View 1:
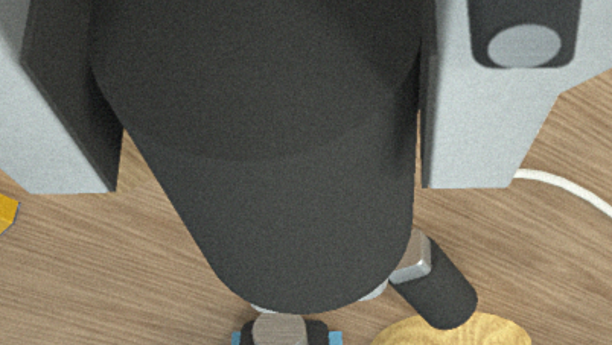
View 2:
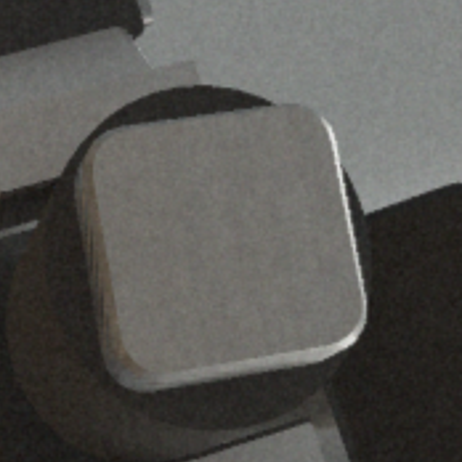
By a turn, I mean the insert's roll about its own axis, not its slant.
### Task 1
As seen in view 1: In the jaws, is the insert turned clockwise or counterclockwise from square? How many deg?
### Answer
counterclockwise, 7.6°

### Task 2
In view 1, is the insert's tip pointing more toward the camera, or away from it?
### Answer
away

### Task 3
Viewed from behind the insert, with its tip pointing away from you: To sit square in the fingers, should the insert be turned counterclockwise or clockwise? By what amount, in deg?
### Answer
clockwise, 7.6°

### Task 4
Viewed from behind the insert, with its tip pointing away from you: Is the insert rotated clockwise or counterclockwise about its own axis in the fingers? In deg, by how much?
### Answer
counterclockwise, 7.6°
